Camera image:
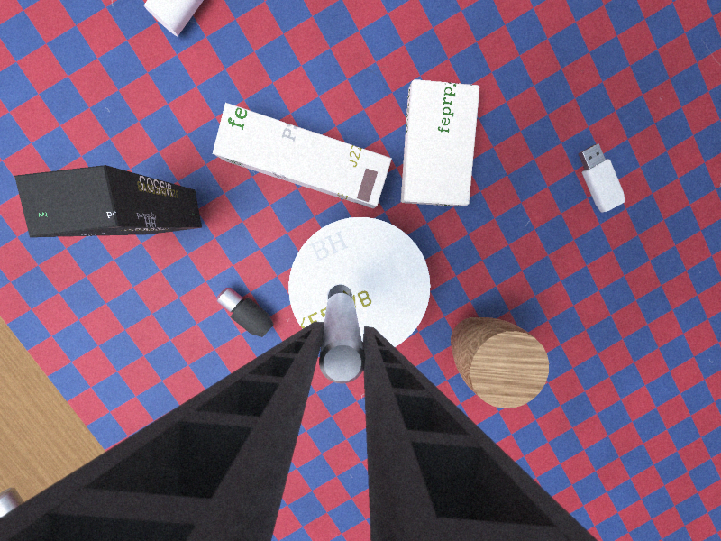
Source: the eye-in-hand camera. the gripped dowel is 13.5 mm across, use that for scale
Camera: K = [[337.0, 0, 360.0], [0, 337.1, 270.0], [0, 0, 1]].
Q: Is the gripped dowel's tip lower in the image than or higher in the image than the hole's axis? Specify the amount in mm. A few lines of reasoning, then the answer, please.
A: Tip at (340, 306), hole at (340, 296)
Gap along the axis ≈ 28.9 mm
Pushed straight in, it lands at (340, 294)
Its miss has a component of 2.3 px up in the image
Scale that way ≈ 1.75 px/mm
Offset = 2.3 / 1.75 = 1.3 mm
Answer: Higher, 1.3 mm
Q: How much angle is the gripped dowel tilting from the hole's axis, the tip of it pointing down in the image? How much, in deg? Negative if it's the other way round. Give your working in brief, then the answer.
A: Tip at (340, 306)
50 mm back along its center line: (341, 343)
If it were straight, that would be at (340, 340)
The difference has a component of 3.8 px down in the image
At about 2.92 px/mm, that's 3.8 / 2.92 = 1.3 mm
Its rear end leans asin(1.3 / 50) = 1° that way, so its tip points up in the image
Answer: -1
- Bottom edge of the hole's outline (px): (340, 309)
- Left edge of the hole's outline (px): (327, 297)
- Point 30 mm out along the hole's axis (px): (340, 309)
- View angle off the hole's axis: 11°
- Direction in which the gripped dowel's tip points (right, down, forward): [-0.07, -0.15, 0.99]
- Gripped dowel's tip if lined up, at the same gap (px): (340, 308)
